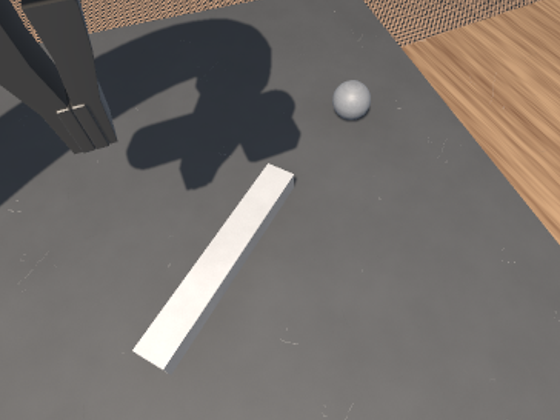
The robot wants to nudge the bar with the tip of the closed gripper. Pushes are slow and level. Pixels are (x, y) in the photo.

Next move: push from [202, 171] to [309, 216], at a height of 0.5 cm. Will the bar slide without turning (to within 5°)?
No.
